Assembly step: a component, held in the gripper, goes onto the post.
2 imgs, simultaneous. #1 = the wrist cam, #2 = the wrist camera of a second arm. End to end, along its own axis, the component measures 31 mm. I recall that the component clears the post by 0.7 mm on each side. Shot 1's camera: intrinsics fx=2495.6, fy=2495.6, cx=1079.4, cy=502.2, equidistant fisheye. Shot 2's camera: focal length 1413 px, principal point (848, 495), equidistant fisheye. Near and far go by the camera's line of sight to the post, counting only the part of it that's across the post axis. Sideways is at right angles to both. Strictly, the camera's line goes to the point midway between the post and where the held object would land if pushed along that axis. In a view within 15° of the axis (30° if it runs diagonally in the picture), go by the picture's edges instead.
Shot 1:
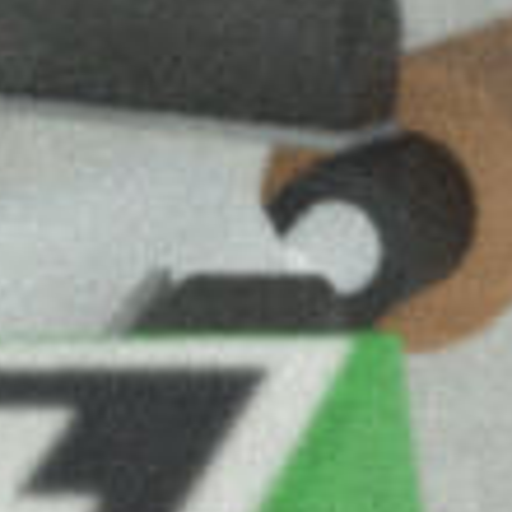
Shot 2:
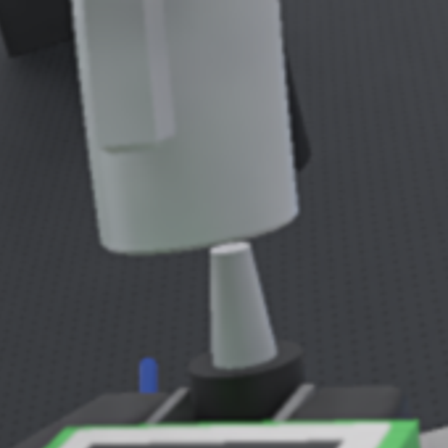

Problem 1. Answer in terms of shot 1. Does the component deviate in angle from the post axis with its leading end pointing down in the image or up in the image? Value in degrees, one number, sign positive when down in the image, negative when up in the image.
0

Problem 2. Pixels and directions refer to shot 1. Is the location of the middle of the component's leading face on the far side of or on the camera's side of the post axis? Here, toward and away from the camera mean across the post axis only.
Far side

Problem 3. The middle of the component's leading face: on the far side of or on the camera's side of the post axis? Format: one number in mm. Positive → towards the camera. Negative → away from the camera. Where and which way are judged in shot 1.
-5

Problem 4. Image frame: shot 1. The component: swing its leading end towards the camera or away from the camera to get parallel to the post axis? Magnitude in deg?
0°
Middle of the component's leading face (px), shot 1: (159, 289)
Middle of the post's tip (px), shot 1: (287, 276)
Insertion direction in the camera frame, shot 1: [0.00, -0.26, 0.96]
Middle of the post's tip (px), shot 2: (229, 247)
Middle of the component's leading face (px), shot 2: (200, 229)
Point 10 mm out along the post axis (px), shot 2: (212, 91)
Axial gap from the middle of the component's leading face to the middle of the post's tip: 2 mm
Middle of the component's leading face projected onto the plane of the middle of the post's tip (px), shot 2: (205, 268)
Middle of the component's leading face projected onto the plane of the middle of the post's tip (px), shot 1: (177, 278)

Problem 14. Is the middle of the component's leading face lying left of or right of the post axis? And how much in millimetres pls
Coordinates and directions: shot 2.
Left, 2 mm

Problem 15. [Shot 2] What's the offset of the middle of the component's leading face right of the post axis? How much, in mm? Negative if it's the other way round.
-2

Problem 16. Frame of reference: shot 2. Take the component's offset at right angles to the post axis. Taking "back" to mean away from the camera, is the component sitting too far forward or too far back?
too far forward

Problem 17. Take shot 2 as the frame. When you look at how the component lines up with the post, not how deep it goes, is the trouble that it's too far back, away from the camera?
No
